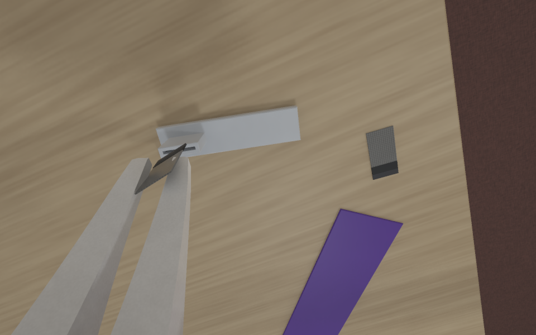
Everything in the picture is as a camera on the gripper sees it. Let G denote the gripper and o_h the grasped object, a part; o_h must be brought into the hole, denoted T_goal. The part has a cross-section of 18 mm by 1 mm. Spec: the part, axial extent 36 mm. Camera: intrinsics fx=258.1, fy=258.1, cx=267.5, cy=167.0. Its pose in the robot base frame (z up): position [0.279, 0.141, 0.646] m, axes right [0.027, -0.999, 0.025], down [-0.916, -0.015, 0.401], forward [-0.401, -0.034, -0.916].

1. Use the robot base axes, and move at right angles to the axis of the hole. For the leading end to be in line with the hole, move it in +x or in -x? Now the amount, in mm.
-x, 2.4 mm
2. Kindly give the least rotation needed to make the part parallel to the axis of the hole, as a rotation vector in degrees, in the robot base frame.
[-5, 0, 0]
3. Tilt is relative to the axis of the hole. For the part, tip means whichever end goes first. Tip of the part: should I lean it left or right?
Right.
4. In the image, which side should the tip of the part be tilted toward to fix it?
Right
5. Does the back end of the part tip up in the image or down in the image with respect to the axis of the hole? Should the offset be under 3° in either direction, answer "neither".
neither
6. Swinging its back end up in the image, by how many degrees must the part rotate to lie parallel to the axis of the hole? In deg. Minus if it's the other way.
0
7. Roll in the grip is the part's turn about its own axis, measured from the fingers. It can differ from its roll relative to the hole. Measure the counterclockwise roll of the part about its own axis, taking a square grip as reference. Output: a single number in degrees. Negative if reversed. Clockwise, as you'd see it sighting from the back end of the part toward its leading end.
30
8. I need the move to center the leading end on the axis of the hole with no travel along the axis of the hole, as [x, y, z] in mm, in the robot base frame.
[-2.4, -0.4, 0.0]
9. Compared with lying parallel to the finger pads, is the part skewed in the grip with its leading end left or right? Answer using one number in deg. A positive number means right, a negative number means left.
-5
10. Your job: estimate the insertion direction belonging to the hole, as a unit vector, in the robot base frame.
[0.00, 0.00, -1.00]
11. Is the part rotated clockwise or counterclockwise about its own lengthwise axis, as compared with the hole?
counterclockwise
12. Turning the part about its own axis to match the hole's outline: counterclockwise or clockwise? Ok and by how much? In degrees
clockwise, 22°
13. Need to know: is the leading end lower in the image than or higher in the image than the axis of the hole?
higher
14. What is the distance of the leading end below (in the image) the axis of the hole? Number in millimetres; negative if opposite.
-2.4
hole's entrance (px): [178, 150]
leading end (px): [172, 152]
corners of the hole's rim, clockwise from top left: [162, 151], [194, 146], [195, 149], [163, 154]
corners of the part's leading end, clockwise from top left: [157, 160], [185, 142], [186, 144], [159, 162]
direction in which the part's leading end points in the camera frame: [-0.12, -0.39, 0.91]
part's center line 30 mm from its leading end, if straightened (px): [149, 177]
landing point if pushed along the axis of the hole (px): [177, 146]
